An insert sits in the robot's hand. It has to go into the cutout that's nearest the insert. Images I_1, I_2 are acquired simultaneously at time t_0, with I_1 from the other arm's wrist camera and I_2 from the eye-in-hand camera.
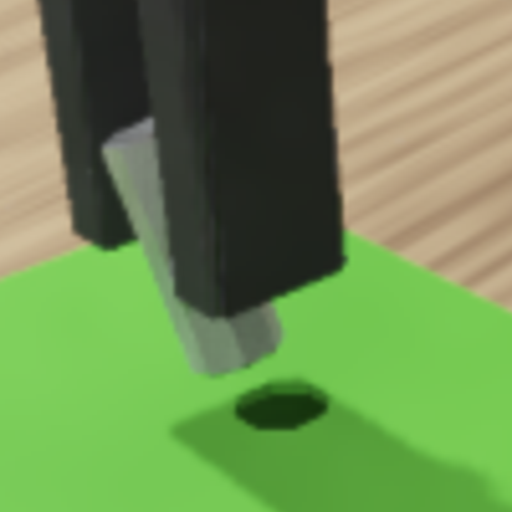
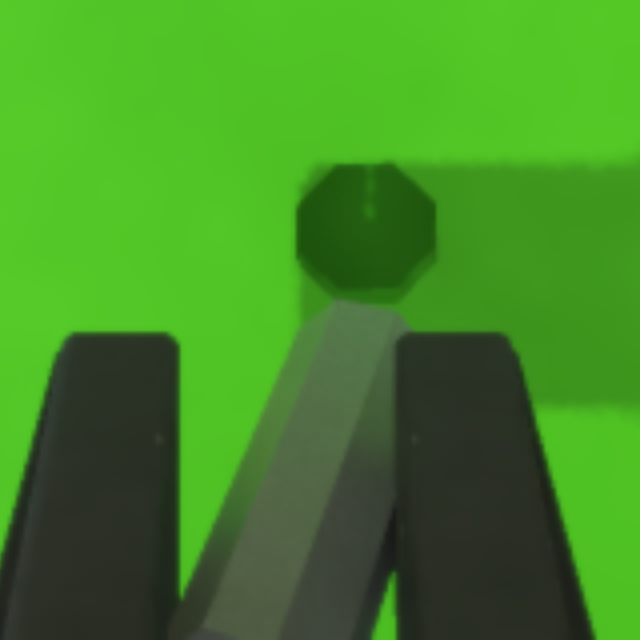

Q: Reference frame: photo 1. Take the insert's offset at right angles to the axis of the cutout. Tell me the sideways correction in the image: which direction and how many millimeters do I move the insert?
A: Right, 4.4 mm
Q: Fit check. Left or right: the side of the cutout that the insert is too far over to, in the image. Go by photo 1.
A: Left
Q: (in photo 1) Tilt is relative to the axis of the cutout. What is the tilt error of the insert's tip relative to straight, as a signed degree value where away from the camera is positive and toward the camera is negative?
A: -13°
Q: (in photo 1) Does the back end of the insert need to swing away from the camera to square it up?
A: No
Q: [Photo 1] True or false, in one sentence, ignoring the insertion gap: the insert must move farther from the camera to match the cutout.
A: True, it must move farther from the camera.
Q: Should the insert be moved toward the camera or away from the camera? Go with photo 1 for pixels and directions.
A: away from the camera
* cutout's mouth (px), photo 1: [282, 404]
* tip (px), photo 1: [240, 357]
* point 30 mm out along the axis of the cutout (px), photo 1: [259, 183]
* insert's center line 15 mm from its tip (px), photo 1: [195, 243]
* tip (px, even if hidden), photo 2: [370, 368]
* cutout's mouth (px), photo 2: [366, 233]
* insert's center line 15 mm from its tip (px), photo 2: [310, 528]
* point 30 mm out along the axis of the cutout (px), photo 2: [388, 510]
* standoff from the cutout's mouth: 8.7 mm
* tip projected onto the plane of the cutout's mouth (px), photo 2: [364, 296]
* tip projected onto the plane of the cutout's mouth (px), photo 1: [247, 419]
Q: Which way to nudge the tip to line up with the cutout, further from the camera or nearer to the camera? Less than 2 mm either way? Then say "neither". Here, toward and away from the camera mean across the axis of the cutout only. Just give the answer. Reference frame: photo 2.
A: nearer
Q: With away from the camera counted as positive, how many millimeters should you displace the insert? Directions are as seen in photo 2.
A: -5.1 mm
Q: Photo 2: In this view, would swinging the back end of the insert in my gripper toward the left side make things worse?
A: Yes
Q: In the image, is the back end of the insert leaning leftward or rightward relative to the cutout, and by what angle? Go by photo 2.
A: Leftward, 19°
